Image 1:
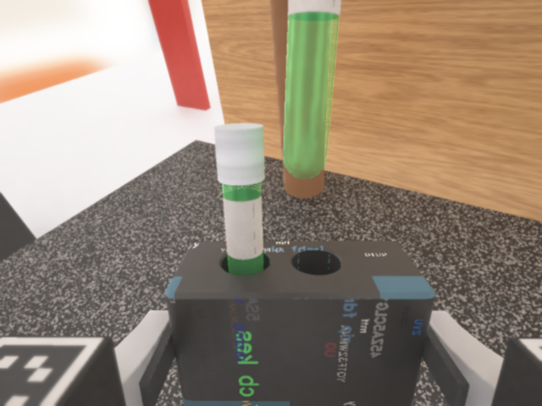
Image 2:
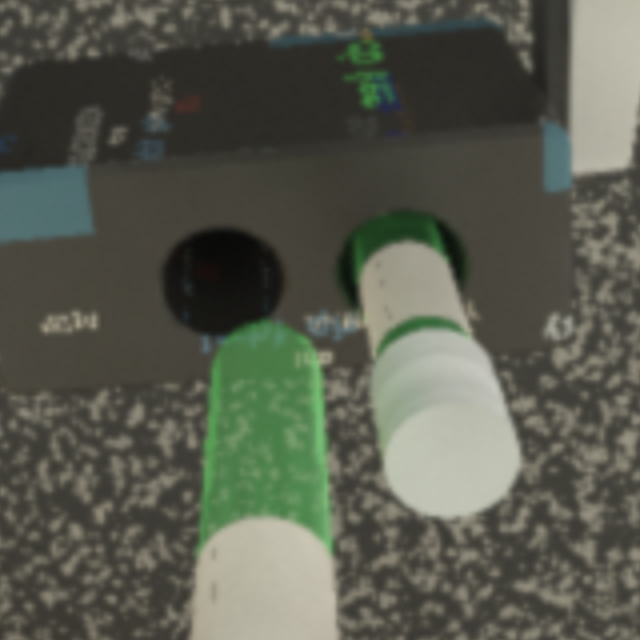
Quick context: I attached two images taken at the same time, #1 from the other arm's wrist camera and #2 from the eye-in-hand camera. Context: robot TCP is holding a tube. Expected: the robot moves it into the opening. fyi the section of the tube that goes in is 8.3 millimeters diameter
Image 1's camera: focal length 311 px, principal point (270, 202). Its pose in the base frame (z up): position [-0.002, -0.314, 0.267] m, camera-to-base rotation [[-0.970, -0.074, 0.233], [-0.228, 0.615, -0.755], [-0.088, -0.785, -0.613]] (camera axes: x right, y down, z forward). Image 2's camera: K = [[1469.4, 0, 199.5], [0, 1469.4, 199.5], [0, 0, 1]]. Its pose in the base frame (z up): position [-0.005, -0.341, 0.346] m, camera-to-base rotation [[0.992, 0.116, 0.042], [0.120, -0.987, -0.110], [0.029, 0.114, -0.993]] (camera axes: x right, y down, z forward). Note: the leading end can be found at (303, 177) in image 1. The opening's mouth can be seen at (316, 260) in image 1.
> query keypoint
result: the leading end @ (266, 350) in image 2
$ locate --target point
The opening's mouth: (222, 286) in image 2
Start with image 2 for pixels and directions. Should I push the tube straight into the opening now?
No. Tilt the tube's tail end 2° right, pivoting on its leading end. Shift the tube 3.6 mm left and 5.4 mm away from the camera. Then guide it straight in.
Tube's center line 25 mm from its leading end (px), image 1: (312, 34)
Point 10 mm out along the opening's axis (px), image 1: (317, 221)
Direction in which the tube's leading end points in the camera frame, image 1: [-0.02, 0.93, 0.37]
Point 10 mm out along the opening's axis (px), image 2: (223, 338)
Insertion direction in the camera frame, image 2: [0.01, -0.40, 0.91]
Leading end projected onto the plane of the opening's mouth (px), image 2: (259, 232)
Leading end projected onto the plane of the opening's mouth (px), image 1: (301, 272)

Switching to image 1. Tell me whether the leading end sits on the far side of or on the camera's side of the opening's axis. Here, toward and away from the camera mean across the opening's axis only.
Camera's side

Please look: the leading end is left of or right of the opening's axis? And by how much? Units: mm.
Left, 3.3 mm

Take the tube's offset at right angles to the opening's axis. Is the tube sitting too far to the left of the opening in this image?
Yes
